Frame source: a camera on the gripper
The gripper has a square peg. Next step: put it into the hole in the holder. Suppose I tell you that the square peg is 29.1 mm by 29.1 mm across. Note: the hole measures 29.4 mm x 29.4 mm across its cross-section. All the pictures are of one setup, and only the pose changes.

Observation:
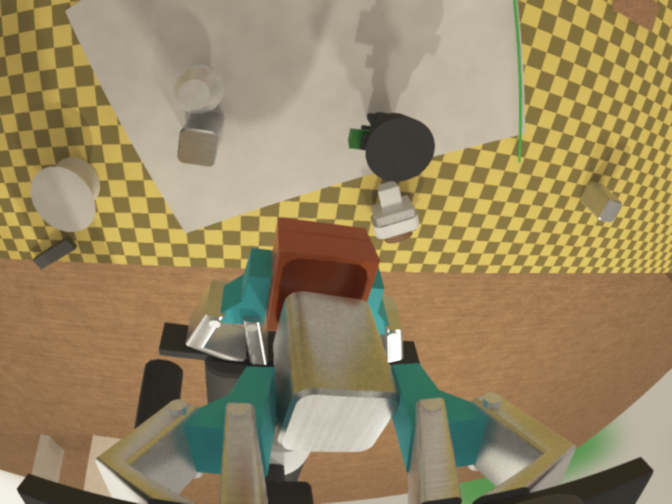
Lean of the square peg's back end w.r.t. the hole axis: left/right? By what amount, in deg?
0°

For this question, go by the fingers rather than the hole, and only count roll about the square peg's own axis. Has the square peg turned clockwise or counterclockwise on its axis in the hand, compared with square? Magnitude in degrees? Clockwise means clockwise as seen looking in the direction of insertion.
clockwise, 16°

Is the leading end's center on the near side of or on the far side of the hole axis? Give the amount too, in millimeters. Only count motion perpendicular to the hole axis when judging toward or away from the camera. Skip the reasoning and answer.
far side, 5.6 mm

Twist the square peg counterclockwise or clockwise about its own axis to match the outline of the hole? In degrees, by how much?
counterclockwise, 4°
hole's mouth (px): [321, 297]
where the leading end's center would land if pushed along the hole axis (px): [317, 310]

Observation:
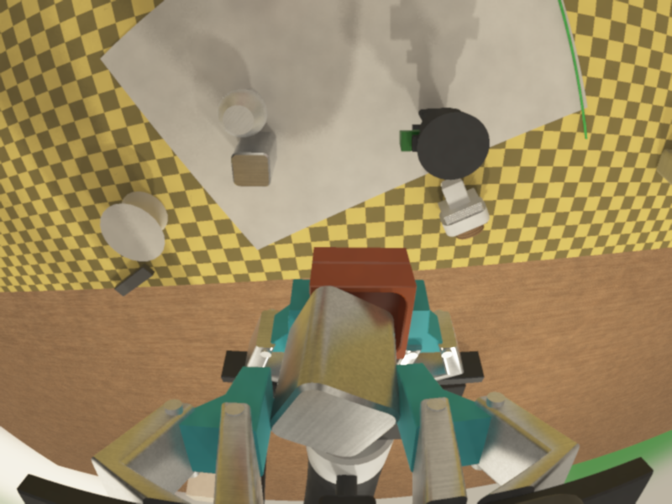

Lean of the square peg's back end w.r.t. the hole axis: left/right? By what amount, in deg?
left, 3°

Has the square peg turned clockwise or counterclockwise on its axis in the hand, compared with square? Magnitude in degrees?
clockwise, 27°

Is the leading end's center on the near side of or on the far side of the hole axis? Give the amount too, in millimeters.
near side, 1.7 mm

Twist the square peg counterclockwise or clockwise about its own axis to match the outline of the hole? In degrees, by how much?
counterclockwise, 27°
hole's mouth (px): [361, 326]
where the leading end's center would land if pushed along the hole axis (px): [340, 323]

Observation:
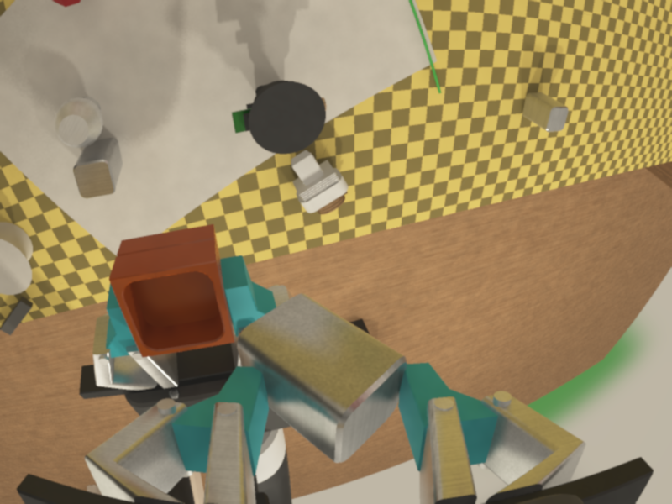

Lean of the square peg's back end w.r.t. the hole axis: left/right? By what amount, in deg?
right, 30°

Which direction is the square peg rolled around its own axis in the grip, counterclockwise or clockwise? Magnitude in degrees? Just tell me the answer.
clockwise, 1°

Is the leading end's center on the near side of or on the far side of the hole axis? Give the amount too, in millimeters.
far side, 7.3 mm

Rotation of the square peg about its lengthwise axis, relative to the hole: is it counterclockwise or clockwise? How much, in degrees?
clockwise, 1°
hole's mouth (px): [174, 314]
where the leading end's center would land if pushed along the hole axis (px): [269, 322]

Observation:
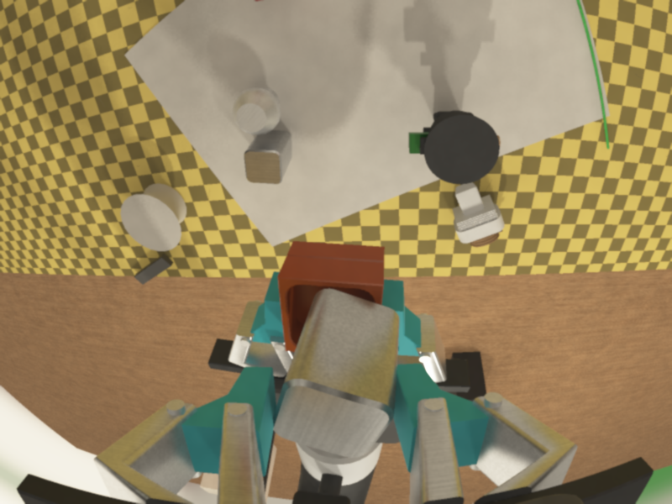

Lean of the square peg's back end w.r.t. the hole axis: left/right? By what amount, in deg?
left, 3°

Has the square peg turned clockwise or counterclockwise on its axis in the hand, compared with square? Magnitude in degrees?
clockwise, 16°

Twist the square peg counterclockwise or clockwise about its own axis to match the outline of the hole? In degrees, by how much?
counterclockwise, 16°
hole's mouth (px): [329, 321]
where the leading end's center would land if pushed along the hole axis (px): [349, 324]

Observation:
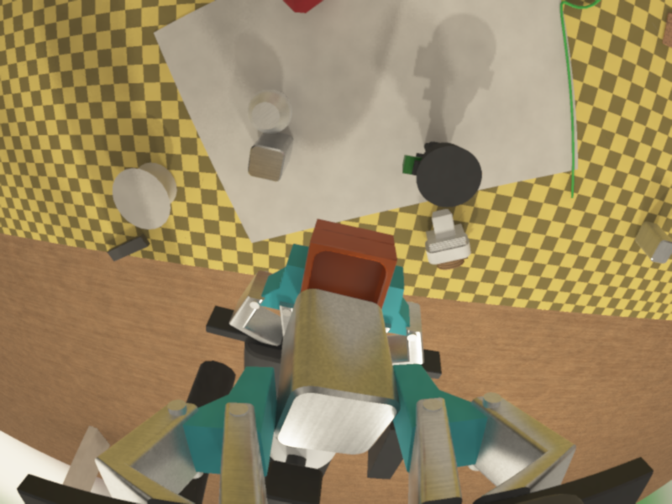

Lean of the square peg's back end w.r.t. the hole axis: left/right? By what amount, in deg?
right, 6°

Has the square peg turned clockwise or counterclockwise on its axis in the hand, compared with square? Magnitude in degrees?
clockwise, 18°

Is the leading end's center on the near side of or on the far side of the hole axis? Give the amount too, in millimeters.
near side, 1.3 mm

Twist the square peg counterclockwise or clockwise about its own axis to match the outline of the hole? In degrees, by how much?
counterclockwise, 7°
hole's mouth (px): [344, 288]
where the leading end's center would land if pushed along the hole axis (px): [336, 284]

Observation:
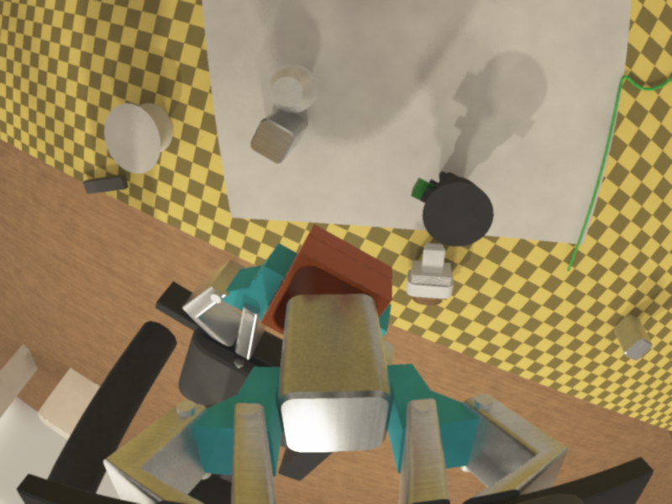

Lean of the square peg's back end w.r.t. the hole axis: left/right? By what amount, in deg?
right, 10°

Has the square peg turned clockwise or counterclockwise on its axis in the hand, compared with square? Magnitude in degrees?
0°

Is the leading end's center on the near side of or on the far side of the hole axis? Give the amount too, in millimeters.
far side, 1.8 mm

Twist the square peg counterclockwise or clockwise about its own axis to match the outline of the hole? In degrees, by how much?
clockwise, 28°
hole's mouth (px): [322, 313]
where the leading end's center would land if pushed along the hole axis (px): [332, 320]

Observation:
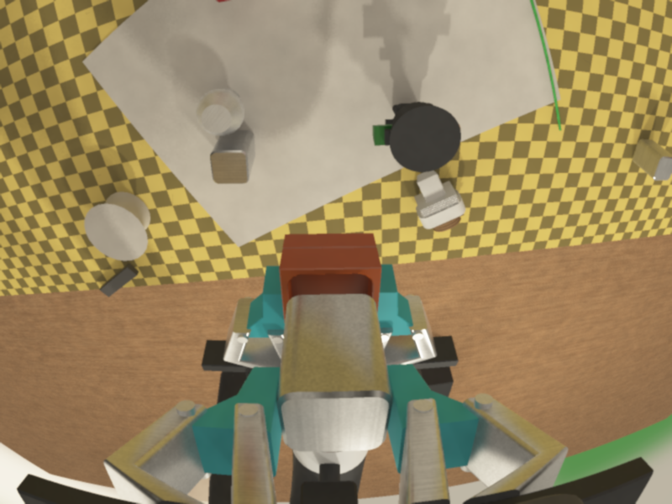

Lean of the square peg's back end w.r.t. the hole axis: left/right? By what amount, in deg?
0°

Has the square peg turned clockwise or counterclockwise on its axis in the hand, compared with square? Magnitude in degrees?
0°

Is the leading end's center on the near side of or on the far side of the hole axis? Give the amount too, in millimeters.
0.0 mm

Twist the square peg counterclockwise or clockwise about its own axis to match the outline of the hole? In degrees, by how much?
0°
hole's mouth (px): [330, 308]
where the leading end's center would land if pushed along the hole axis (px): [330, 308]

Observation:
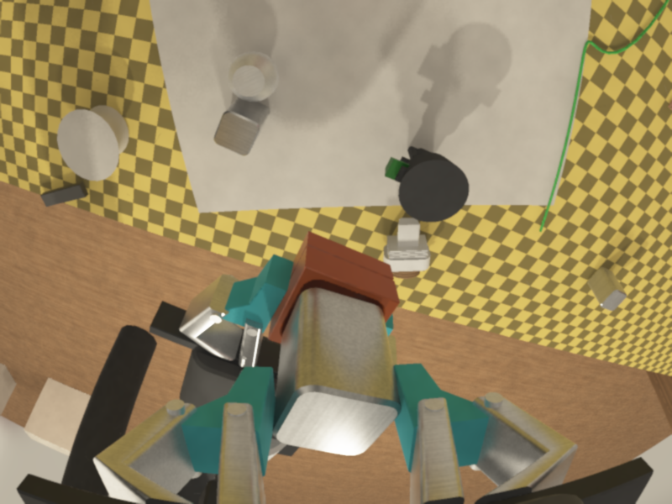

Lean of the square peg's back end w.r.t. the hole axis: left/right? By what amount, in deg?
right, 1°

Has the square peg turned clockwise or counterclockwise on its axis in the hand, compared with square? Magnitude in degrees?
clockwise, 22°

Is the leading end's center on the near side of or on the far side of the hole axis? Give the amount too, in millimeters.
far side, 0.1 mm

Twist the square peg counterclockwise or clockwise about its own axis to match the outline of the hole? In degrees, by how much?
clockwise, 4°
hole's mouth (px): [331, 322]
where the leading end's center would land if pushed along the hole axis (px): [331, 323]
